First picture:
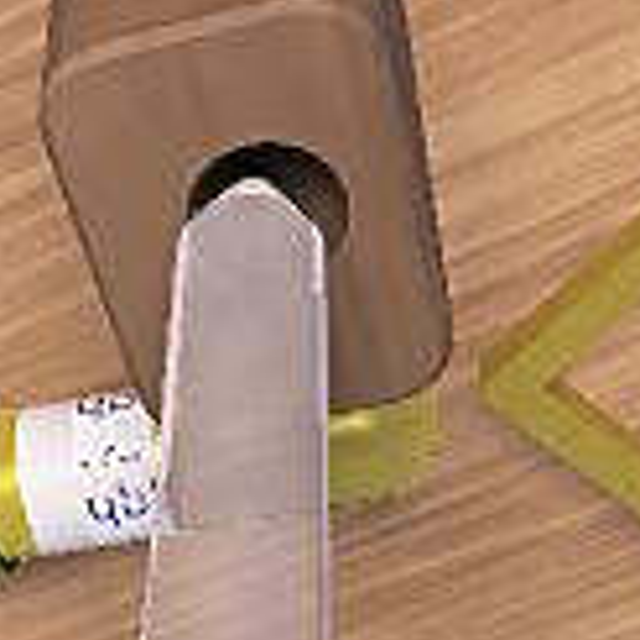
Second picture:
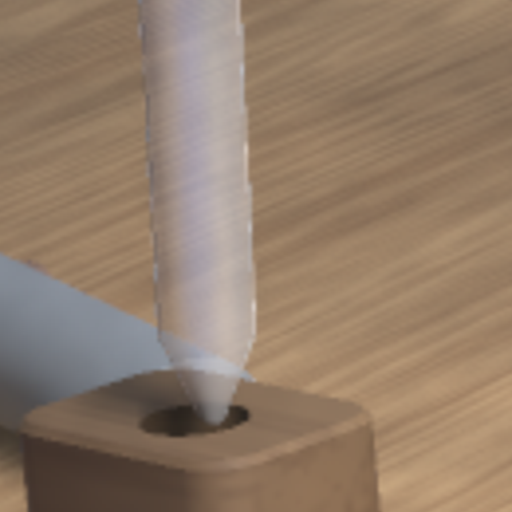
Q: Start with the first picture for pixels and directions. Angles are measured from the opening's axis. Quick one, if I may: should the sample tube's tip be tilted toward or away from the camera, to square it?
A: Toward

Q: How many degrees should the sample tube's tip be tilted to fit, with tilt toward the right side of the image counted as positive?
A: -2°

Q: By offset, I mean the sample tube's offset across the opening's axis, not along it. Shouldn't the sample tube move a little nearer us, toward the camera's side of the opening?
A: No

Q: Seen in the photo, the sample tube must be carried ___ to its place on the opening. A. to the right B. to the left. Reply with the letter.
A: A

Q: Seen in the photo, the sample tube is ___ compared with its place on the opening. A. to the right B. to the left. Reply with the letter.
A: B

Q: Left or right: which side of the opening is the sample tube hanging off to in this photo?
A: left
